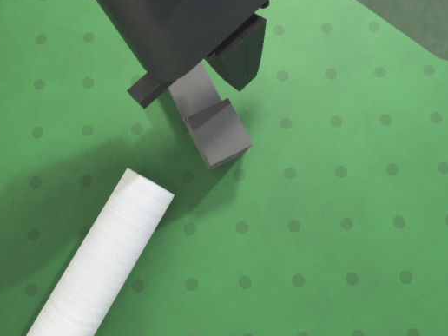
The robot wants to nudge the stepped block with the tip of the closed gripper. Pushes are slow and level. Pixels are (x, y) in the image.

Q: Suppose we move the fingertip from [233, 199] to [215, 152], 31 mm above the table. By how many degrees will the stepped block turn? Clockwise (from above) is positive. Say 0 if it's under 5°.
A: 0
